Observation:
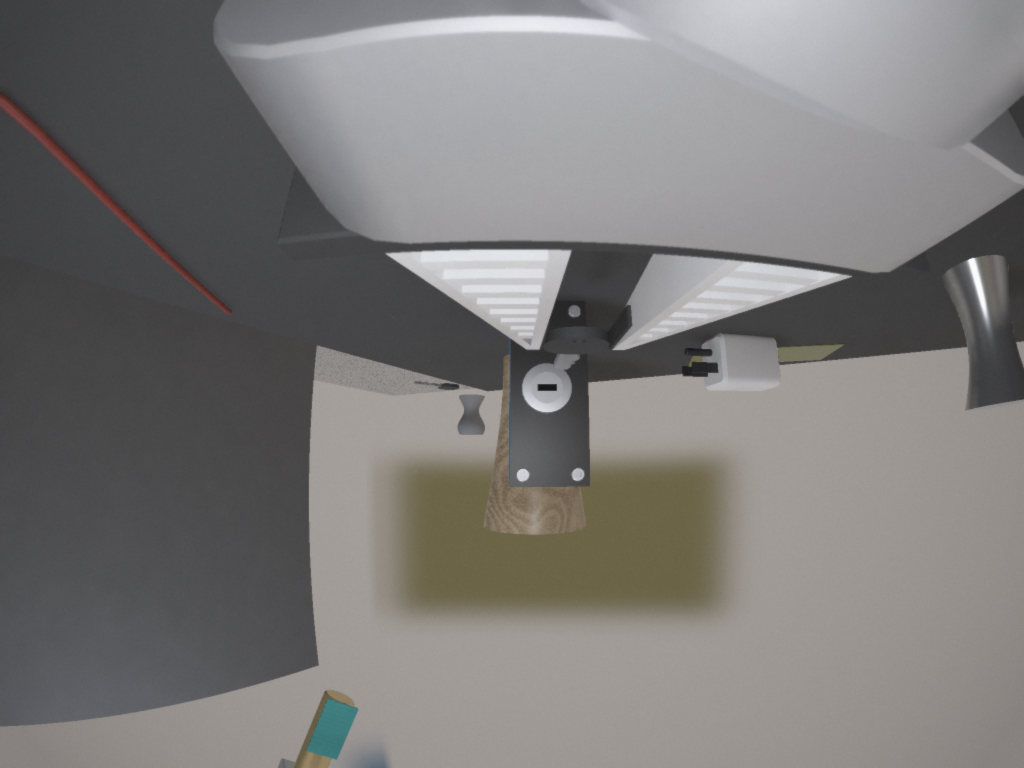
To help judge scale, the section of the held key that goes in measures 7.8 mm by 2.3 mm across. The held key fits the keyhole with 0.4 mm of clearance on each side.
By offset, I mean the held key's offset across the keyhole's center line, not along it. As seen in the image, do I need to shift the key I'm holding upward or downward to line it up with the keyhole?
downward

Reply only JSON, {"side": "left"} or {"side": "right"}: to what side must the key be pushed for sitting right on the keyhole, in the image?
{"side": "left"}

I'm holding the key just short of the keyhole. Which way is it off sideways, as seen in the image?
Right.

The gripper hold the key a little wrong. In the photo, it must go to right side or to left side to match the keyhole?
Left side
